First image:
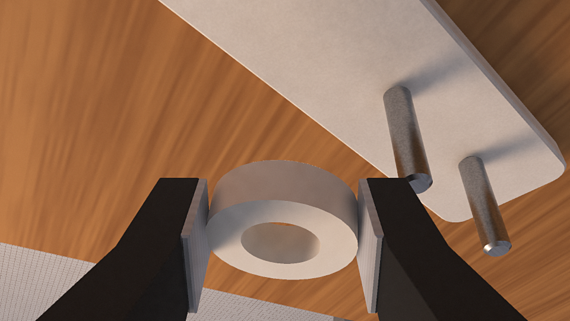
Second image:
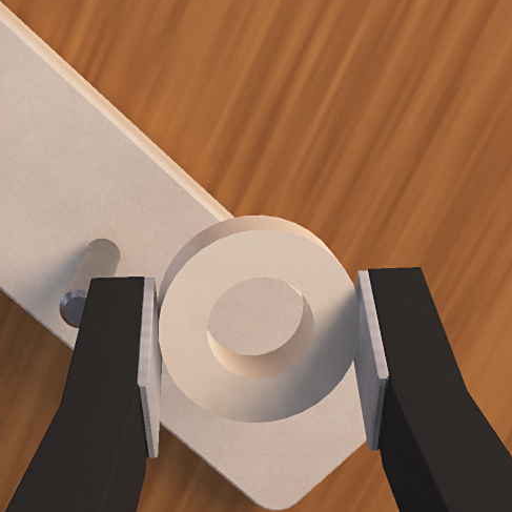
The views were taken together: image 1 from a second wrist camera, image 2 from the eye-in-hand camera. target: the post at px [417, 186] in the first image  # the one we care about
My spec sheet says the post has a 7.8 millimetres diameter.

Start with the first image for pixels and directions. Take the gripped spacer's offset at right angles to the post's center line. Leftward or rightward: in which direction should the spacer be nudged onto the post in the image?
Rightward

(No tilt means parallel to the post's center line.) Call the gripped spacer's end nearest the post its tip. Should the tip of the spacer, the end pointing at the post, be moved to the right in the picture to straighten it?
No

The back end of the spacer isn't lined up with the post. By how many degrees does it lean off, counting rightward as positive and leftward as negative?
-6°
